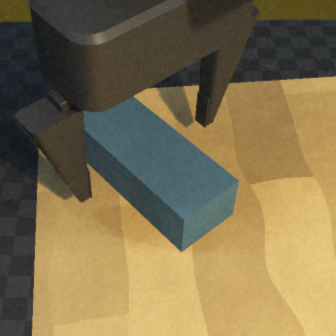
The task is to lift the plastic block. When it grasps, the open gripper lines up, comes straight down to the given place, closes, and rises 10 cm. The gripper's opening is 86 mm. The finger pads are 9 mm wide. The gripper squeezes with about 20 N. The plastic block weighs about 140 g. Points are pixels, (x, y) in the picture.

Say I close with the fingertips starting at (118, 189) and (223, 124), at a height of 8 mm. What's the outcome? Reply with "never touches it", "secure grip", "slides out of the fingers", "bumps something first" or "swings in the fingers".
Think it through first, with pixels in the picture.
Way in: clear.
The fingers overlap it by 23 mm from their tips.
Width at the pads: 41 mm
Once gripped, the pads press on it about 5° from head-on.
Weight: about 140 g
Center of mass: (138, 155), 9 mm horizontally from the middle of where it's gripped
The pads can hold that.
Answer: secure grip
